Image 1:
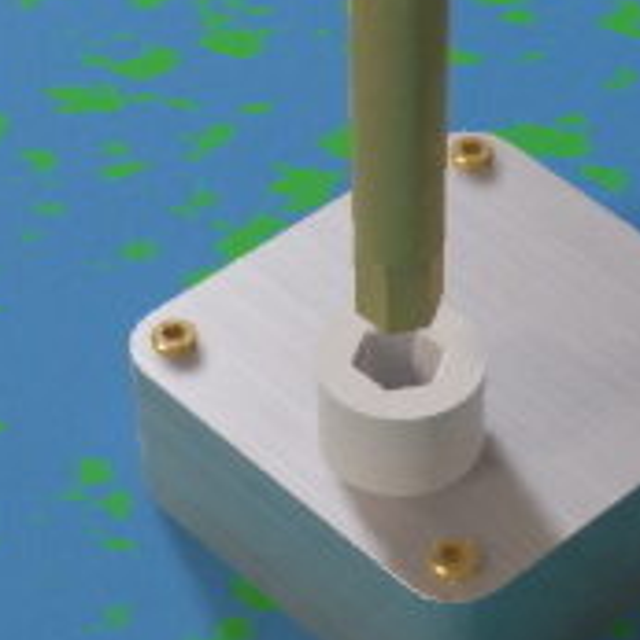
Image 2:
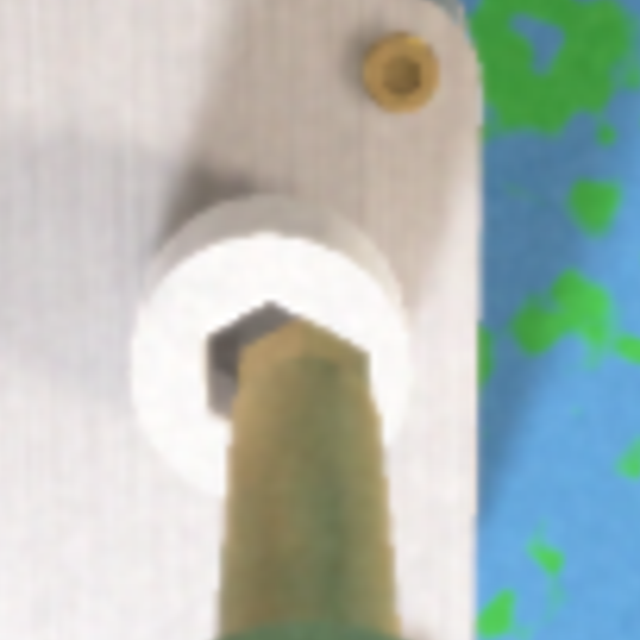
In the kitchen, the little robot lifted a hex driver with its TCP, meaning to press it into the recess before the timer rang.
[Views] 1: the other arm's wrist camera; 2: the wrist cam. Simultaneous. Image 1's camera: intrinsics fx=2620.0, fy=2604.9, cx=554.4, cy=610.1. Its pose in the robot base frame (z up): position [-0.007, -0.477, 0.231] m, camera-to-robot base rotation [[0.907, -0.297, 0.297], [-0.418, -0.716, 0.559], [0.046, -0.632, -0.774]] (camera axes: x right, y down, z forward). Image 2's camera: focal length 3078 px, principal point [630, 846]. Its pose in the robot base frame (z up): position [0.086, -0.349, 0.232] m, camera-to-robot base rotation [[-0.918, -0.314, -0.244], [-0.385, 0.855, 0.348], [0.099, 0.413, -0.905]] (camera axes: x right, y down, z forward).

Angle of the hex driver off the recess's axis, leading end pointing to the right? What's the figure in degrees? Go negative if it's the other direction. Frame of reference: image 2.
0.0
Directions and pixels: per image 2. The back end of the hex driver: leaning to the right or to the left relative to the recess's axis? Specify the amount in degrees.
0.0°
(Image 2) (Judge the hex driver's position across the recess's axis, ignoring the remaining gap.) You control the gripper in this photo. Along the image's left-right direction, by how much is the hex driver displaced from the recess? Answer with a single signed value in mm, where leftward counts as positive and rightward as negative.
-2.2 mm
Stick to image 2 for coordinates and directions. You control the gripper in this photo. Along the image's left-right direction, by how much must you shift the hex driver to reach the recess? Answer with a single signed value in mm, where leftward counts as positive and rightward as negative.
+2.2 mm
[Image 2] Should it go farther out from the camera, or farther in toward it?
Farther out from the camera, 2.2 mm.
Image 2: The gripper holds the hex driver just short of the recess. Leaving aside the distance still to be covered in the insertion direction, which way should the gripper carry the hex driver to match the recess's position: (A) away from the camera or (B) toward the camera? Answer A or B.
A
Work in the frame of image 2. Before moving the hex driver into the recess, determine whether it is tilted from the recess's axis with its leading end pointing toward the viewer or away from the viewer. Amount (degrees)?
0.0°
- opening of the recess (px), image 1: [400, 356]
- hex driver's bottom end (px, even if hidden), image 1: [399, 308]
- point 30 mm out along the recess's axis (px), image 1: [400, 137]
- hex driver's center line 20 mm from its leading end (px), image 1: [399, 158]
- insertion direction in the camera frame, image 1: [-0.05, 0.63, 0.77]
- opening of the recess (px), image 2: [270, 374]
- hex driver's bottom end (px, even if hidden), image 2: [305, 384]
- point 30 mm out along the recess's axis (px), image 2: [267, 519]
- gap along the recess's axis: 10.1 mm
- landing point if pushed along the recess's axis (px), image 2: [304, 341]
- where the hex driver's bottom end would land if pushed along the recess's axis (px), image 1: [399, 377]
